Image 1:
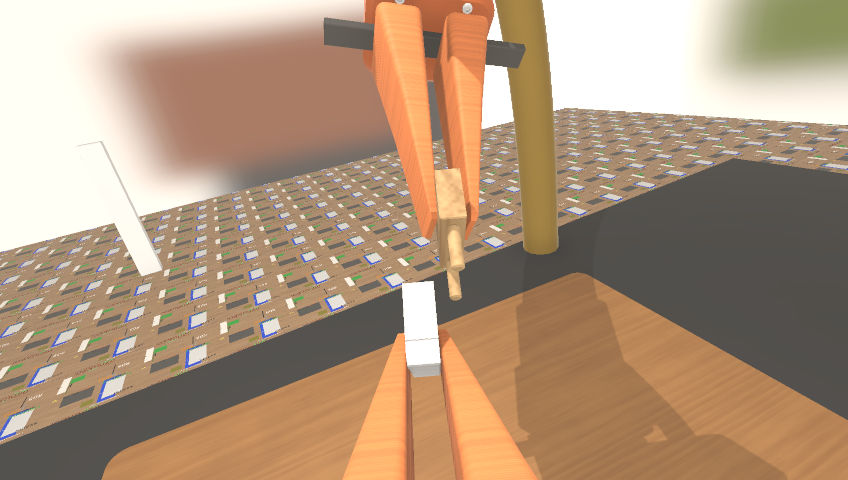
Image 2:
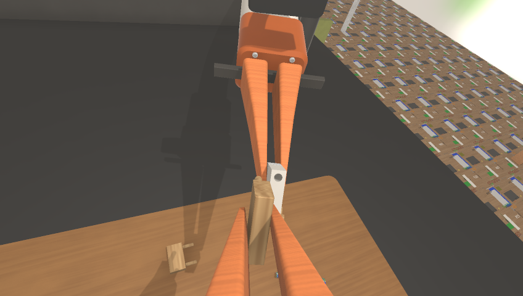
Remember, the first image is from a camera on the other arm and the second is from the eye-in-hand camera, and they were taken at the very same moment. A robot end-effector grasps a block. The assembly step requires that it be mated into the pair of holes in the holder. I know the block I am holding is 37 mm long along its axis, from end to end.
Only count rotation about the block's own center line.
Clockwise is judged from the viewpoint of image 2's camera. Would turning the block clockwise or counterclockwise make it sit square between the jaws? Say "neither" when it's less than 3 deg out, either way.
Counterclockwise
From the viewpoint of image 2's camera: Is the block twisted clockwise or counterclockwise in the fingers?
Clockwise
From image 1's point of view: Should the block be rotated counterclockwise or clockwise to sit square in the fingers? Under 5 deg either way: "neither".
Clockwise
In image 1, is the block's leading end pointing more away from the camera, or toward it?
Toward
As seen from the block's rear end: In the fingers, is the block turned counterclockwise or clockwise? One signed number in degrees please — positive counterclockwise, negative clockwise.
-12.5
